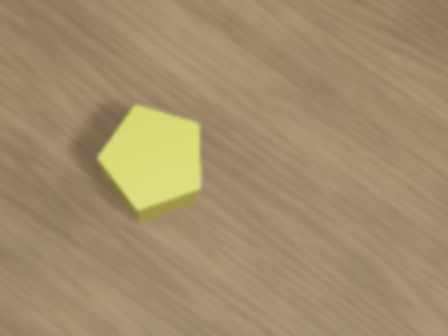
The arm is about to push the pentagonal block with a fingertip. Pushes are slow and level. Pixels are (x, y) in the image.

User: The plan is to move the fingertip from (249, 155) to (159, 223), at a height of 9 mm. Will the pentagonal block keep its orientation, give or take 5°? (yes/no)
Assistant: no
